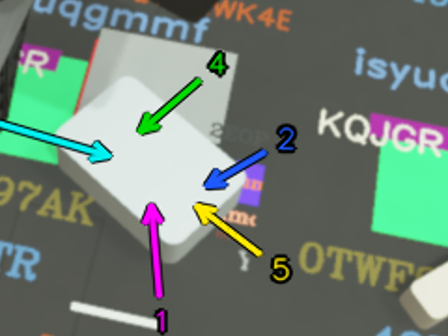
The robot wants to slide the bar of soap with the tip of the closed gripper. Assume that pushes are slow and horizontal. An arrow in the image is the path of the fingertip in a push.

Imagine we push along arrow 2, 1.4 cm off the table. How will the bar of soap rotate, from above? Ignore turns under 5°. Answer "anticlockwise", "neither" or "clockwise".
clockwise
